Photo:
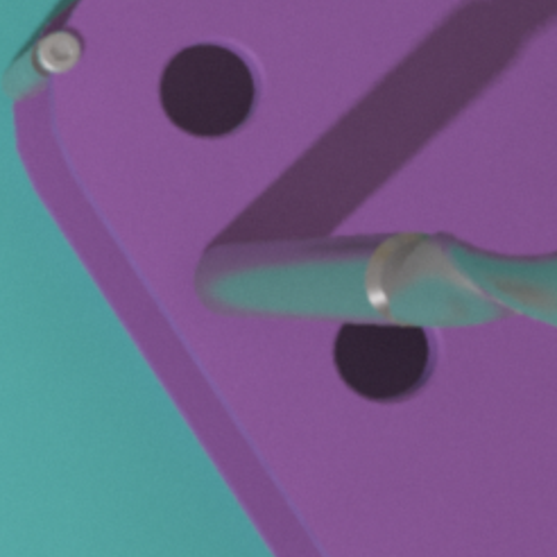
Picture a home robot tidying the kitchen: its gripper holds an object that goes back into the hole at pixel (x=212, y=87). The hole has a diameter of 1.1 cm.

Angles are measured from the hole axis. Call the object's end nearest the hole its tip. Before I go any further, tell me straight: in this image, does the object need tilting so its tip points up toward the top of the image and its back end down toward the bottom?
No
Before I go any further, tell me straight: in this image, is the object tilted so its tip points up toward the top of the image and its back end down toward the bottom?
Yes
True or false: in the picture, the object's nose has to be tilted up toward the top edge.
False
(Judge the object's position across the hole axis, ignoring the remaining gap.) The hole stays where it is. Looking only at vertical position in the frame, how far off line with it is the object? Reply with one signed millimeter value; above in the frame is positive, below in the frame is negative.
-21.5 mm
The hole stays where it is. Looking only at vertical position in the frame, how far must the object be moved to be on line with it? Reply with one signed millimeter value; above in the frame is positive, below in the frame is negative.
+21.5 mm
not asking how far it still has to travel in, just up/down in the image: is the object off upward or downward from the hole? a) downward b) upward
a
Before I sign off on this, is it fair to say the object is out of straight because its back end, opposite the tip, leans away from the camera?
Yes
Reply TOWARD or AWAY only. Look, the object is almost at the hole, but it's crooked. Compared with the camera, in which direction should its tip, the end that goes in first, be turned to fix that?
AWAY
